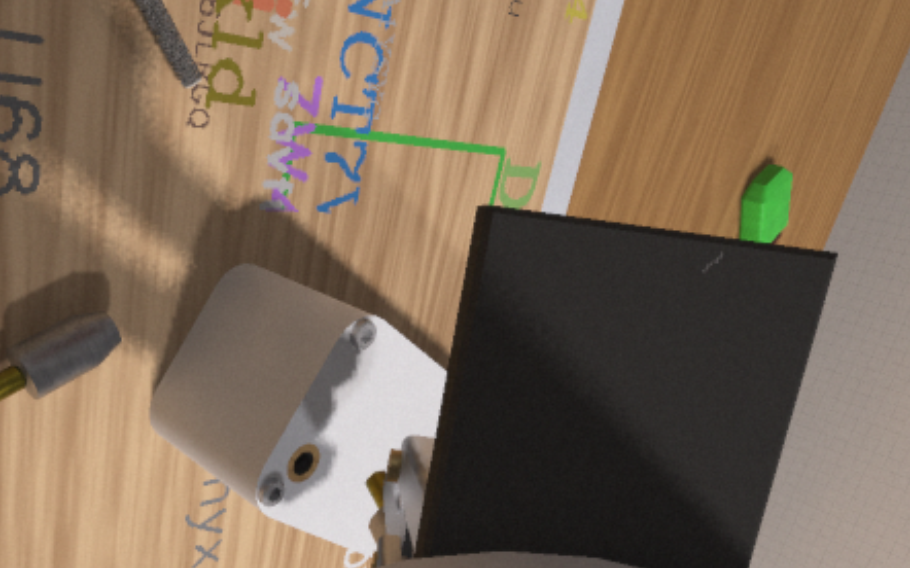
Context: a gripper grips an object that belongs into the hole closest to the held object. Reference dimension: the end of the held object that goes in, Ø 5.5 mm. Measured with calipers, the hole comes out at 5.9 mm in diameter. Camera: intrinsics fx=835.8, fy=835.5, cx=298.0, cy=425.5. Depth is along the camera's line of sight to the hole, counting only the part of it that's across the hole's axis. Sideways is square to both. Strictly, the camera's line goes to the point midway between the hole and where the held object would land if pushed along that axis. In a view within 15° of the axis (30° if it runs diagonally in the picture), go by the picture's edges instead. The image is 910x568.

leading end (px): (376, 476)
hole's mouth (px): (303, 463)
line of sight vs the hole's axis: 49.7 deg
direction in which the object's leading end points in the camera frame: [-0.33, -0.69, 0.64]
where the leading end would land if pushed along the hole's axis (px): (316, 440)
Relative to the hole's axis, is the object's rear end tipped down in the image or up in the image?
down
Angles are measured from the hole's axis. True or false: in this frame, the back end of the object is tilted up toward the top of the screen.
False
